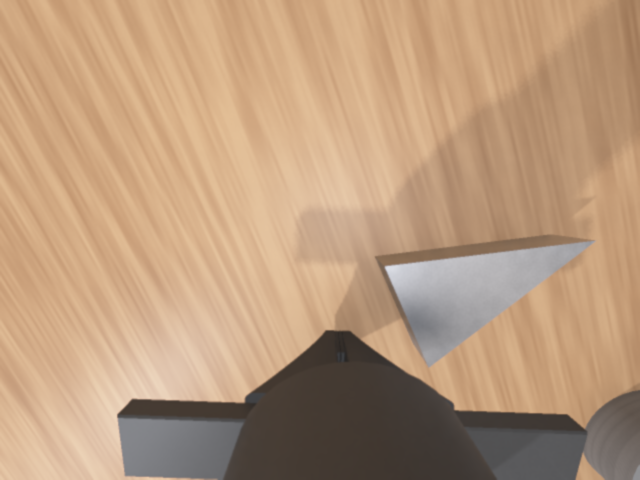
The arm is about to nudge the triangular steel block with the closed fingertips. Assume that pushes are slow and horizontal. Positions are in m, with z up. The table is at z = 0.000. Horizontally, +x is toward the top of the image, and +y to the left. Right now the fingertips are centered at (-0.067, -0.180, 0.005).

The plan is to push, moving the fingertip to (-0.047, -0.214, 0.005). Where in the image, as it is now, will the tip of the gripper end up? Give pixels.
(411, 304)

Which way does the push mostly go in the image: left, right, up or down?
right

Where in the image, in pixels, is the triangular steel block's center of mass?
(455, 286)

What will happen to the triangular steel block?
It slides along with almost no turn.
